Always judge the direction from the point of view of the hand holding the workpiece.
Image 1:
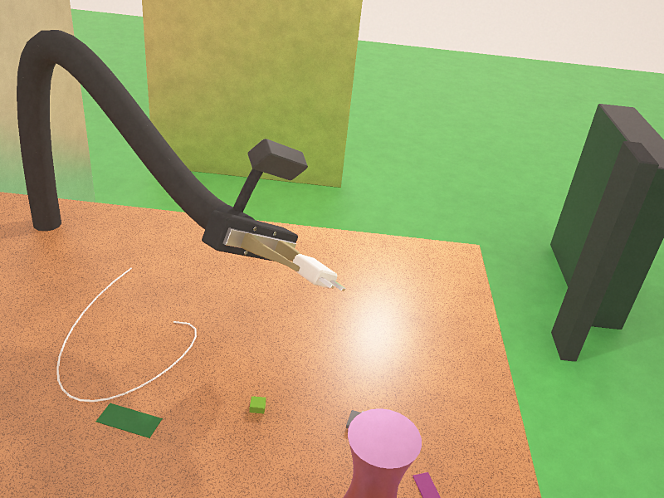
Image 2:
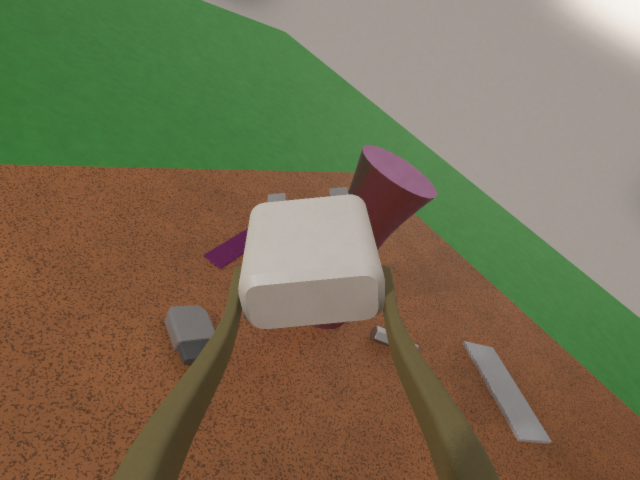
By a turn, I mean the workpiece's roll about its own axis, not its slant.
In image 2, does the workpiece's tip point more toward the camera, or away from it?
Away

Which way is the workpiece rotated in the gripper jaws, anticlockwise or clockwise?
Anticlockwise
